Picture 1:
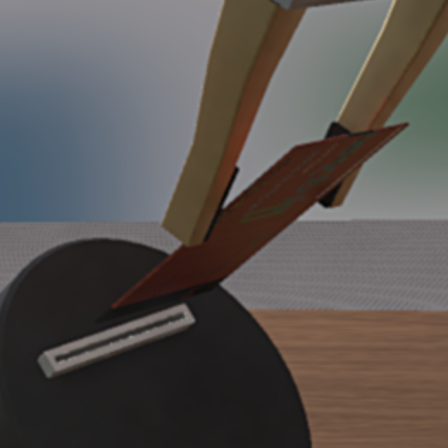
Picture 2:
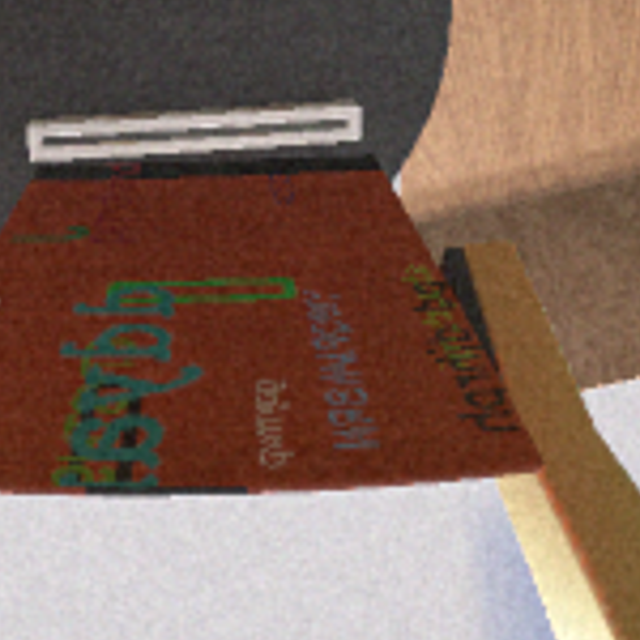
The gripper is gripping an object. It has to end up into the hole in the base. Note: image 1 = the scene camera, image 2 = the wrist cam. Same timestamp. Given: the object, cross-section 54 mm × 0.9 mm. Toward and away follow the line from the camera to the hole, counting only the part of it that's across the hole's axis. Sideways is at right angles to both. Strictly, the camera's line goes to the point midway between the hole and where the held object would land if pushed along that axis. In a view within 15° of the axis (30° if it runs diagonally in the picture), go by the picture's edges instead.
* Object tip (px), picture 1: [154, 306]
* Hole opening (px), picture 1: [122, 336]
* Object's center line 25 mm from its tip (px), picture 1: [208, 259]
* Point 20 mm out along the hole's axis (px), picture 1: [159, 302]
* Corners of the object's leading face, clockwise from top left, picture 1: [96, 321], [206, 289], [208, 291], [97, 323]
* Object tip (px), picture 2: [206, 163]
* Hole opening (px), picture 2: [196, 133]
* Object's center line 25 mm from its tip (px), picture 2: [205, 217]
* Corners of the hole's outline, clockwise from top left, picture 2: [44, 138], [344, 119], [344, 128], [45, 147]
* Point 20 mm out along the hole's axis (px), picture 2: [207, 166]
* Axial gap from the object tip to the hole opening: 17.4 mm
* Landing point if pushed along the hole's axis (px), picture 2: [196, 134]
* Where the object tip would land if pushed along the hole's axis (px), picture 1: [122, 335]

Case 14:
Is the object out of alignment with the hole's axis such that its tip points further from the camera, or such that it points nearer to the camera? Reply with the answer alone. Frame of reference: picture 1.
Nearer

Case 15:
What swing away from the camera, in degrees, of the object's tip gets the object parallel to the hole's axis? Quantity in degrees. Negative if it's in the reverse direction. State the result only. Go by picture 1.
5.7
